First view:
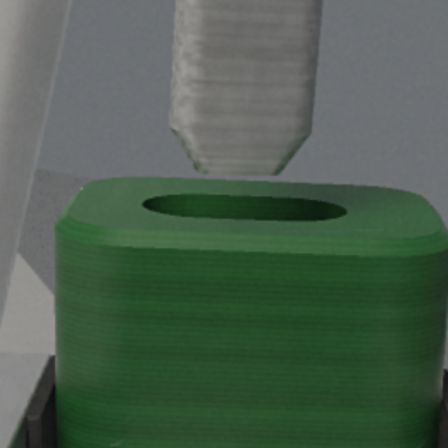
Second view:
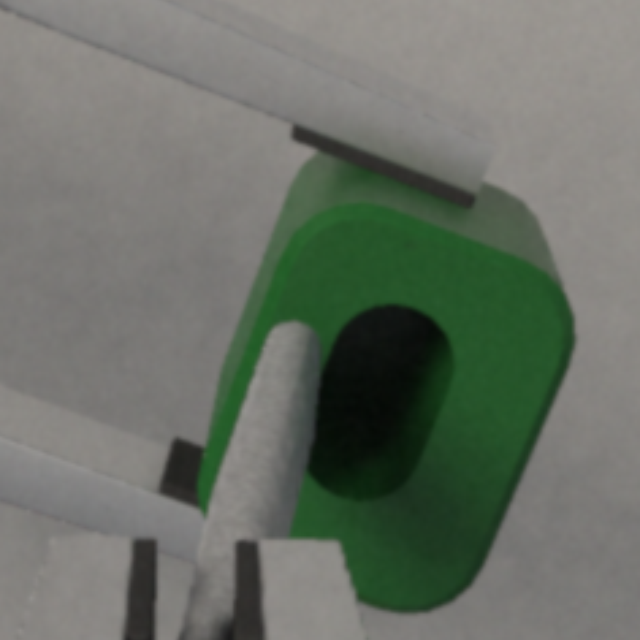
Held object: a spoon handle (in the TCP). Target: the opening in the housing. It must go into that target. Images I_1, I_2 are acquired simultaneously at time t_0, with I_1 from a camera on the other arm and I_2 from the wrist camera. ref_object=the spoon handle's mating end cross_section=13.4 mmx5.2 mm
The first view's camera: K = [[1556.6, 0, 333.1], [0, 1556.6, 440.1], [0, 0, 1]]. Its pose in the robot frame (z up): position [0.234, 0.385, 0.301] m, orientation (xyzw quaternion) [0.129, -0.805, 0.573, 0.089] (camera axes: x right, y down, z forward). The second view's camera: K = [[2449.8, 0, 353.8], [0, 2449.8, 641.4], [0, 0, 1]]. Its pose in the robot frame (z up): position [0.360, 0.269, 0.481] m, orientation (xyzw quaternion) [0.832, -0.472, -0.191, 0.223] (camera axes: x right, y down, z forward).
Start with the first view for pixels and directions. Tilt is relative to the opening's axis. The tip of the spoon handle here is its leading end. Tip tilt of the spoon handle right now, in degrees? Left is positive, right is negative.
+2°

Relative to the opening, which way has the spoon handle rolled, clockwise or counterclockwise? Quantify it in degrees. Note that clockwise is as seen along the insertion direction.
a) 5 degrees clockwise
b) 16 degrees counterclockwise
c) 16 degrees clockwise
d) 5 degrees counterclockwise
b

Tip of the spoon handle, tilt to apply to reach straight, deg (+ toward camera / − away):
3°

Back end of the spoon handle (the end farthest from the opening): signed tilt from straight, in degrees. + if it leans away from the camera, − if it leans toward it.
-3°

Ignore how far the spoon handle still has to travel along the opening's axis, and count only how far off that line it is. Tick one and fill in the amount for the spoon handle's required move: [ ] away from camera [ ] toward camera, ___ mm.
Away from camera, 9 mm

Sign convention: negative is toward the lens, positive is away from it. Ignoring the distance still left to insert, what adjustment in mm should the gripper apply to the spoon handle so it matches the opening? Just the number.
9
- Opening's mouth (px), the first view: [245, 207]
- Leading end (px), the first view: [238, 171]
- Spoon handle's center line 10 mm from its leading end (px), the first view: [245, 63]
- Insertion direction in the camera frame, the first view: [-0.05, 0.94, 0.33]
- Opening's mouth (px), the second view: [376, 403]
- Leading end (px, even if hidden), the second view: [293, 379]
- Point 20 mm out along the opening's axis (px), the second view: [378, 462]
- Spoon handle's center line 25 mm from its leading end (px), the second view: [269, 459]
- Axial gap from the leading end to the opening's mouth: 5 mm
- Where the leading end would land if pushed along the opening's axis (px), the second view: [294, 366]
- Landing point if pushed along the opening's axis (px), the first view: [236, 225]

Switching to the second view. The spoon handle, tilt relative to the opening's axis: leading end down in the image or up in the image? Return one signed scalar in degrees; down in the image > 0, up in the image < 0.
-1

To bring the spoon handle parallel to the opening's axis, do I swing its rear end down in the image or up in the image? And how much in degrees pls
1 degree up
